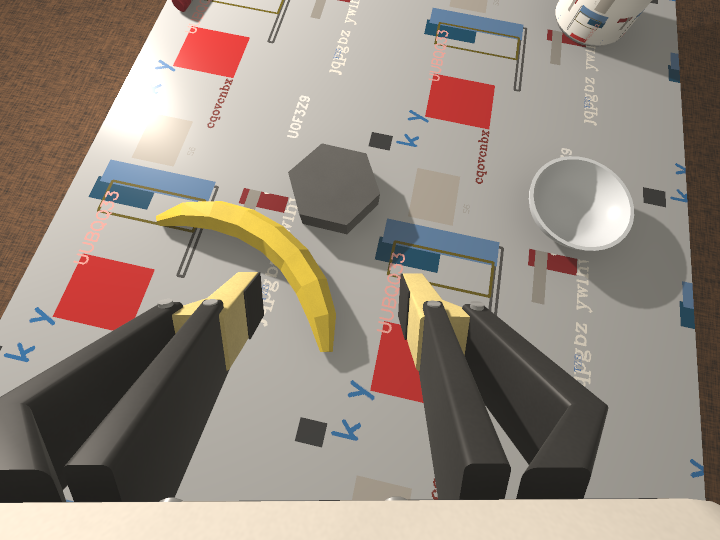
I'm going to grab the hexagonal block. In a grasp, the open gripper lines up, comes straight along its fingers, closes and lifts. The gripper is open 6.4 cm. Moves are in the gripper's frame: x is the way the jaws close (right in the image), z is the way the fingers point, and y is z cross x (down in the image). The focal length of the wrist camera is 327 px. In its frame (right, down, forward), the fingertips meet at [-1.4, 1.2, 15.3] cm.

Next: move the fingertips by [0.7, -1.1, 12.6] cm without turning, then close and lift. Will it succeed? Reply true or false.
false
